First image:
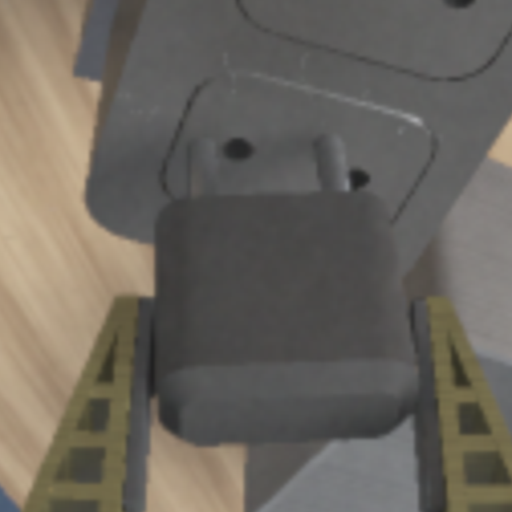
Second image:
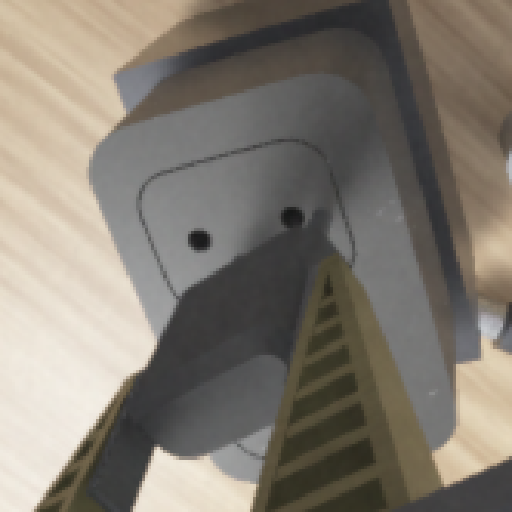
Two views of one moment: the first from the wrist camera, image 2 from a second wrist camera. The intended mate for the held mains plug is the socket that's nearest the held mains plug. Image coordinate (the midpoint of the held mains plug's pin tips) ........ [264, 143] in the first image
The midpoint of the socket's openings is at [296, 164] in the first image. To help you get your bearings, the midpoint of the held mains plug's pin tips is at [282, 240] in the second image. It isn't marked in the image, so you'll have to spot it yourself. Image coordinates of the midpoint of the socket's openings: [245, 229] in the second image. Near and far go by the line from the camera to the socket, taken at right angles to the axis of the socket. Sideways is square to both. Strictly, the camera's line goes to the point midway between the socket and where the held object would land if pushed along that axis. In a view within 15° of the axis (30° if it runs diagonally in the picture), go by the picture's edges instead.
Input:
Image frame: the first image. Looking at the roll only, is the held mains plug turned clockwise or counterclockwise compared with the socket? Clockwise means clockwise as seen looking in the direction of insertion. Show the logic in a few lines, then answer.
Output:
Across its leading end, its midline runs from [187, 146] to [341, 141]
Matched to the socket, that would run from [190, 127] to [336, 158]
So it's rolled about 18° counterclockwise
Answer: Counterclockwise
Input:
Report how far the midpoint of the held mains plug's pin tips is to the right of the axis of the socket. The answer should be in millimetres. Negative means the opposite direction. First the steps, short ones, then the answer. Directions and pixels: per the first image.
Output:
Leading end at [264, 143], socket at [296, 164]
Gap along the axis ≈ 1.0 mm
Pushed straight in, it lands at [264, 138]
Its miss has a component of 32.3 px left
Scale that way ≈ 6.59 px/mm
Offset = 32.3 / 6.59 = 4.9 mm
Answer: -4.9
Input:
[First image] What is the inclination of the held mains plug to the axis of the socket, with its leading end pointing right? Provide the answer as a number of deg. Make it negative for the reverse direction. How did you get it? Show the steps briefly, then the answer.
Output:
Leading end at [264, 143]
50 mm back along its center line: [289, 416]
If it were straight, that would be at [258, 426]
The difference has a component of 30.8 px right
At about 8.13 px/mm, that's 30.8 / 8.13 = 3.8 mm
Its back end leans asin(3.8 / 50) = 4° that way, so its leading end points left
Answer: -4
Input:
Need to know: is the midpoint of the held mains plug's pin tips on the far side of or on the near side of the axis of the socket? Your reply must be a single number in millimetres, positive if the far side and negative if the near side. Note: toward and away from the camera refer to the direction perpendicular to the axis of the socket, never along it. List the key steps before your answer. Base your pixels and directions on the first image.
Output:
The first image: leading end at [264, 143], socket at [296, 164]
The second image: leading end at [282, 240], socket at [245, 229]
Let g be the gap along the axis, d the offset away from the first image's camera, and s the offset to the right in the first image
s ≈ -4.9 mm
In the first image it looks -3.2 mm out along the axis: 0.71 g + 0.71 d + 0.01 s = -3.2
In the second image it looks -0.9 mm out along the axis: 0.44 g - 0.45 d + 0.77 s = -0.9
Solving: g = 1.0 mm, d = -5.4 mm
Answer: -5.4
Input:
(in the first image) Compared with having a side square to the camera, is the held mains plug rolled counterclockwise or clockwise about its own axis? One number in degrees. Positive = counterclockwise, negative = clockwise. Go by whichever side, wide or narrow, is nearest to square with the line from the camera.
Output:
-4
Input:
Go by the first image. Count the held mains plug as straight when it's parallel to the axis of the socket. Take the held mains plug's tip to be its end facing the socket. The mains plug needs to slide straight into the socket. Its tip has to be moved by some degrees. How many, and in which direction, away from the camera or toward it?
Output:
2 degrees, toward the camera.
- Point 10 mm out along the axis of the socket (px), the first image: [296, 212]
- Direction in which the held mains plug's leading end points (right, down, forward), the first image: [-0.06, -0.76, 0.64]
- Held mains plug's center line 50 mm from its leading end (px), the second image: [220, 407]
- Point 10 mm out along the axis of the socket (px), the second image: [235, 251]
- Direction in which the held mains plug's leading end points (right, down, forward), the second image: [0.13, -0.61, 0.78]
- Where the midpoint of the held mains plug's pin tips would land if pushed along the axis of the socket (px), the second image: [282, 238]
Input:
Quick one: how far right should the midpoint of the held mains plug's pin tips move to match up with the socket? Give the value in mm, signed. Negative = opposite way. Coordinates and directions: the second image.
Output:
-7.3
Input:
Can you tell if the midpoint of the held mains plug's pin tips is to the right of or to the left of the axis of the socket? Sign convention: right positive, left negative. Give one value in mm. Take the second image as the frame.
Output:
7.3
